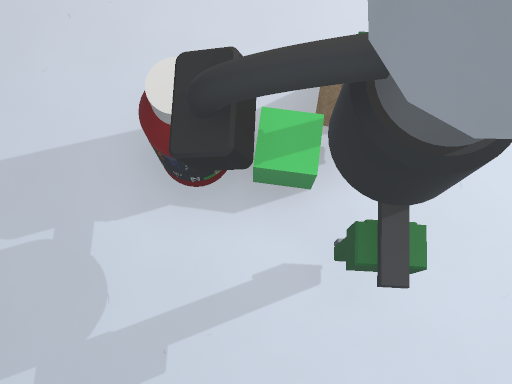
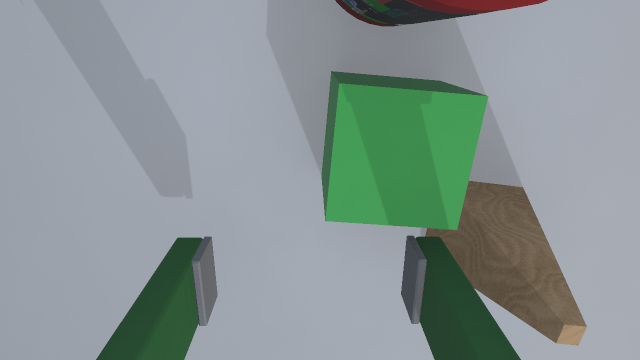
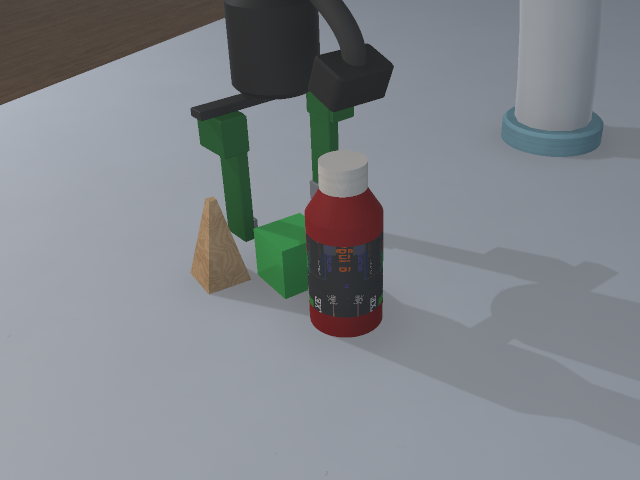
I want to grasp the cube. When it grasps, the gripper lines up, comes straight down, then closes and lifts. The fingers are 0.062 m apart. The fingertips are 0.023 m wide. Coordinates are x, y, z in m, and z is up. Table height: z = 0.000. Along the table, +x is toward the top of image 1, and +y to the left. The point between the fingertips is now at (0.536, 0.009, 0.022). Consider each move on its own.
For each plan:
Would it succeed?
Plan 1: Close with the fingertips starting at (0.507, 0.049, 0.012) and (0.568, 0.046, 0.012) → No.
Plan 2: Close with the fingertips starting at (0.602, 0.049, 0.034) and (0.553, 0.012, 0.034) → No.
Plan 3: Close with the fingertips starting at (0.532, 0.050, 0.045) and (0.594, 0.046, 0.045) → No.
